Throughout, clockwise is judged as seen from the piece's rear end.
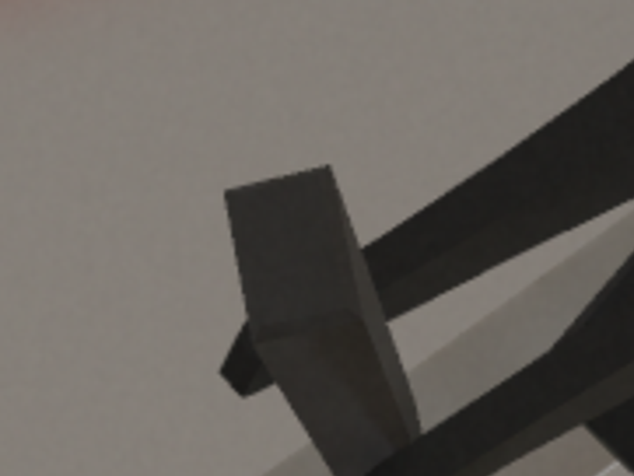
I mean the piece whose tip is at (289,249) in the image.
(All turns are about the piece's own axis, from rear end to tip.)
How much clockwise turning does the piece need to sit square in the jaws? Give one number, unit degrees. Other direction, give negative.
31
